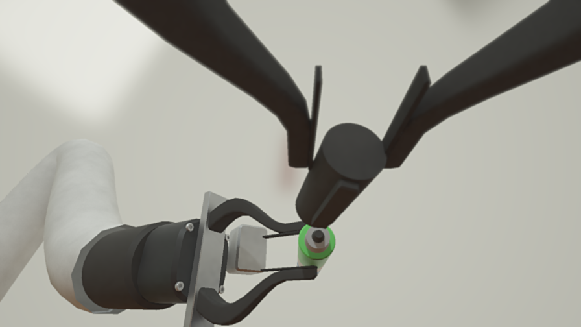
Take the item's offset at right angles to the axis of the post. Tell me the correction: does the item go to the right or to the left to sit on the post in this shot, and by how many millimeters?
To the right, 2.1 millimeters
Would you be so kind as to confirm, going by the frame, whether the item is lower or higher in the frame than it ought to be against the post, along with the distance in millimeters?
Higher, 4.1 mm
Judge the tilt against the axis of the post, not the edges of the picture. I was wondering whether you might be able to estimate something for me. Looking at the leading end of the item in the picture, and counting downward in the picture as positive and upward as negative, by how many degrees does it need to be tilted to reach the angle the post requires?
-2°
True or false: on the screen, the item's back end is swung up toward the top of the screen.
True
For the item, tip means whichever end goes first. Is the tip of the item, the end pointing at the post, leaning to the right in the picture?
No
